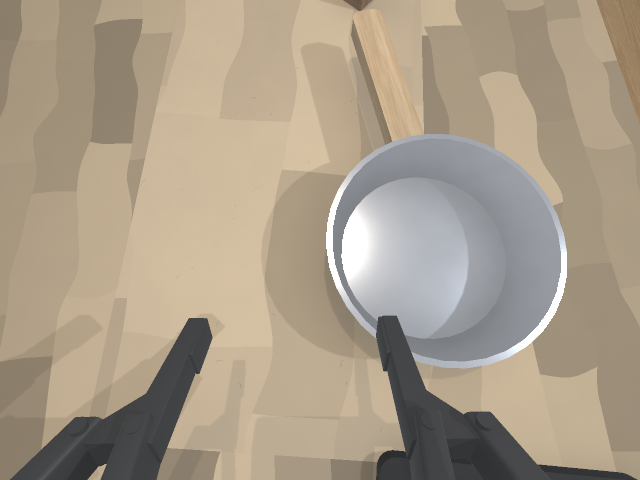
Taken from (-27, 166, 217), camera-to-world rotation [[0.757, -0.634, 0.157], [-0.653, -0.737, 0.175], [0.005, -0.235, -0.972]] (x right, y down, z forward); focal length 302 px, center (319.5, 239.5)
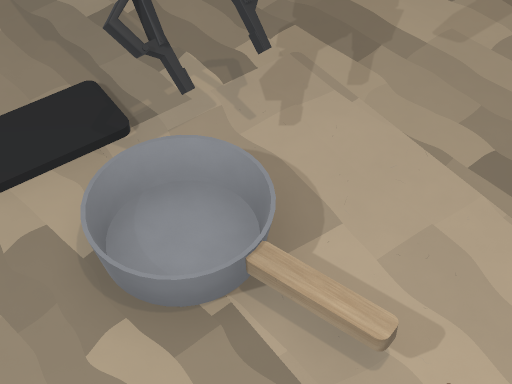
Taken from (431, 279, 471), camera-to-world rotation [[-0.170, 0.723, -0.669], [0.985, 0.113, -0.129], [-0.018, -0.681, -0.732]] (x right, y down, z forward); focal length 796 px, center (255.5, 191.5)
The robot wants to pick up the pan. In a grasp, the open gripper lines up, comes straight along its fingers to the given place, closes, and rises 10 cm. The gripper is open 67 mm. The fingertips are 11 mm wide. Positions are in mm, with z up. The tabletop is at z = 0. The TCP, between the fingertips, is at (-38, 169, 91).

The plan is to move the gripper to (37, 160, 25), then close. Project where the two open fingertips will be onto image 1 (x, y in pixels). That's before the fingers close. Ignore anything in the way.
(348, 254) and (451, 253)

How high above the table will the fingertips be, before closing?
25 mm

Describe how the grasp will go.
A finger hits the pan on the way in.

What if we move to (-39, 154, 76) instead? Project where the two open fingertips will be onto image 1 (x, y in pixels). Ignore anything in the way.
(239, 354) and (391, 352)

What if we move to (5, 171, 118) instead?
(281, 241) and (479, 239)
